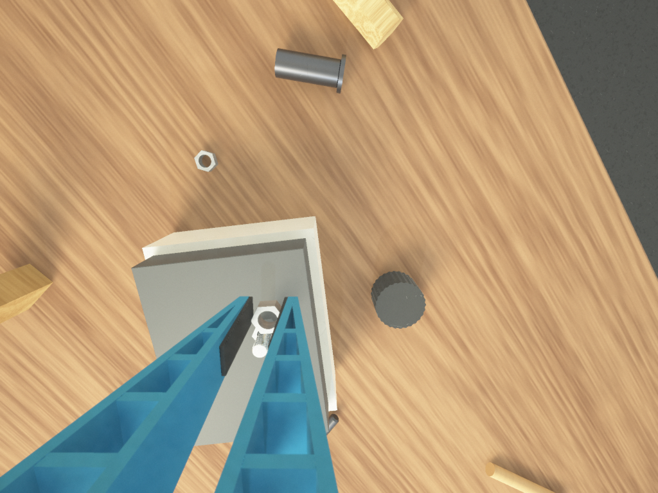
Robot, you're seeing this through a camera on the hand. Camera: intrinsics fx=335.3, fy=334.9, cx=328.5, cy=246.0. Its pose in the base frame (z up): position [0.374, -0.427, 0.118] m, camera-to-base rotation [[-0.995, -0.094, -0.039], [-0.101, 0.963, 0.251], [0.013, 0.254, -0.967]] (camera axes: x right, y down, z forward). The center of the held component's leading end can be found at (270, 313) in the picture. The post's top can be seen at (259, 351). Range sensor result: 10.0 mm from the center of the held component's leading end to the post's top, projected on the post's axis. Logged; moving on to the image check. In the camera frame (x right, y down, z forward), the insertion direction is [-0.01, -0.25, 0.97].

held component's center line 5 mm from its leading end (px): (267, 320)
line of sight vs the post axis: 34°
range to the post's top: 13.8 cm
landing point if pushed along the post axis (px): (274, 301)
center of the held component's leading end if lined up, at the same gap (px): (254, 366)
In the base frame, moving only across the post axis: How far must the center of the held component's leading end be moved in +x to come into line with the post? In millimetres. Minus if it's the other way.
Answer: 4.4
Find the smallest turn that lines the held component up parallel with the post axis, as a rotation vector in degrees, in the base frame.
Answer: [0, 0, 0]
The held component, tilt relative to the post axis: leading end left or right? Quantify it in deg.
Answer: 0°
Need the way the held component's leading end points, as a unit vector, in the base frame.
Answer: [0.00, 0.00, -1.00]
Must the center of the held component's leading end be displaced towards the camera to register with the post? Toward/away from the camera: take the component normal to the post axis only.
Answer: no
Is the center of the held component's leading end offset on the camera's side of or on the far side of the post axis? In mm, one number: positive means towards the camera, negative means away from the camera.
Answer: 21.9
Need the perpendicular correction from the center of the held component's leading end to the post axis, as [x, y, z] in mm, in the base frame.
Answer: [4.4, 21.5, 0.0]
